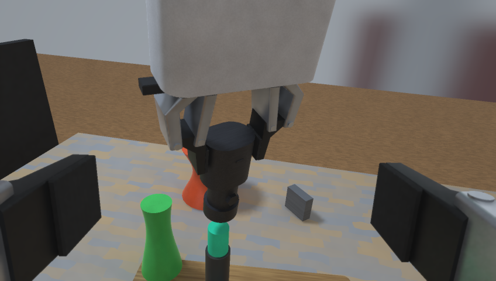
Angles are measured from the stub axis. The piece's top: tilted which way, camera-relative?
Toward the camera.

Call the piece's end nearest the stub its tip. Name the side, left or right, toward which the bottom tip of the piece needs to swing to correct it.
right

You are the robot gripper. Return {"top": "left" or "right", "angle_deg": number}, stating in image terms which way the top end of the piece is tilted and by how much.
{"top": "right", "angle_deg": 3}
